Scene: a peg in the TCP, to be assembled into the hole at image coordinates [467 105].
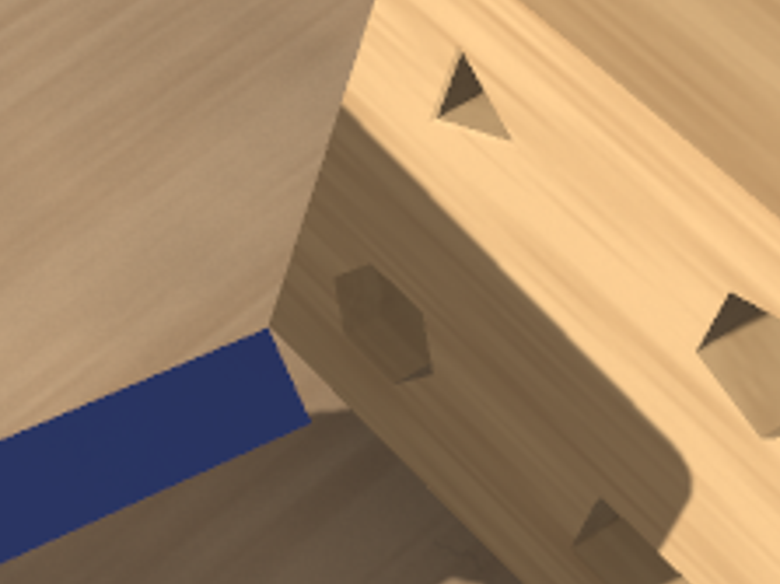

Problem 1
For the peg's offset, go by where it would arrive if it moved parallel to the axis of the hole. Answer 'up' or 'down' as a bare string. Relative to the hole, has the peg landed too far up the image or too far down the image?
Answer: down
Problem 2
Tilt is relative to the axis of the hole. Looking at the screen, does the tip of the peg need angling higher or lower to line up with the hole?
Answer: Higher
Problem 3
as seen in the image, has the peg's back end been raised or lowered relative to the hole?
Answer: it's been raised.
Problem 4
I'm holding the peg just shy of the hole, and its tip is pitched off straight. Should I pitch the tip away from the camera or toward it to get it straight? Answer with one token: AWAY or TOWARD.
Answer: TOWARD
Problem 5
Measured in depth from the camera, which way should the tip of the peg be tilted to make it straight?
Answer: Toward the camera
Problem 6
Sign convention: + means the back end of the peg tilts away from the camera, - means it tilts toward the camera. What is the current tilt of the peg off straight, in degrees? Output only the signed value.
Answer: -12.1
